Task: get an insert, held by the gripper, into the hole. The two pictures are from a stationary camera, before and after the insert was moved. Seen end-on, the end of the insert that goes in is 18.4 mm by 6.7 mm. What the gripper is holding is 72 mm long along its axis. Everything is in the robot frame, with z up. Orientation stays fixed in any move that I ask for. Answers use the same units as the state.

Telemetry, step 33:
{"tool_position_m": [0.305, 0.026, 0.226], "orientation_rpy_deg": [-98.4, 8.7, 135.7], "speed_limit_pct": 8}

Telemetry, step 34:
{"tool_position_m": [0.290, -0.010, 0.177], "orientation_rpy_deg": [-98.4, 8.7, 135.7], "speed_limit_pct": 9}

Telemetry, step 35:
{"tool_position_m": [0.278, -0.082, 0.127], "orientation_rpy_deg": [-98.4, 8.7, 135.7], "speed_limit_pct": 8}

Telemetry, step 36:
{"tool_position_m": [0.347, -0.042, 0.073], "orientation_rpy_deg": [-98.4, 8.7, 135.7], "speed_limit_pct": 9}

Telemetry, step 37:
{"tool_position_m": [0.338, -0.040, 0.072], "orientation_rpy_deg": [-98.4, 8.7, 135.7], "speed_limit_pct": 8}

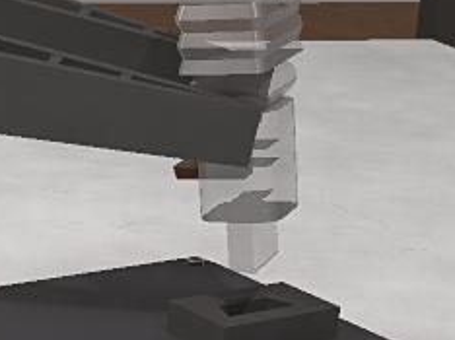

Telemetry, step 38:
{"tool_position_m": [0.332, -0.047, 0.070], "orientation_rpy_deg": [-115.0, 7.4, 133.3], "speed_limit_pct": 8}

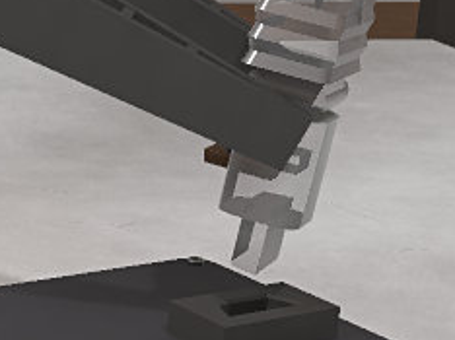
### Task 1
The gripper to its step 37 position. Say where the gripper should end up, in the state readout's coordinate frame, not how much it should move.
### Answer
[0.338, -0.040, 0.072]
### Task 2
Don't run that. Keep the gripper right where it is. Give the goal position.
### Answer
[0.332, -0.047, 0.070]
